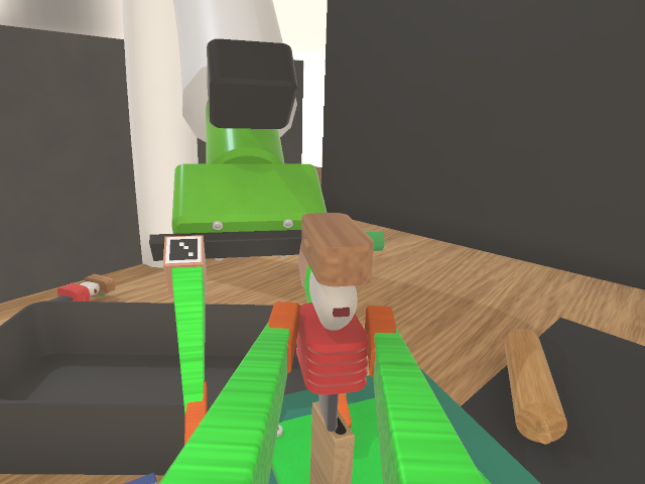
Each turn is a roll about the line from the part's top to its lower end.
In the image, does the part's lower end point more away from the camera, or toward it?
away
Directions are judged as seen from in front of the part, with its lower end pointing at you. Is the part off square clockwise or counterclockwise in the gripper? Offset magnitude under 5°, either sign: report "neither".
clockwise
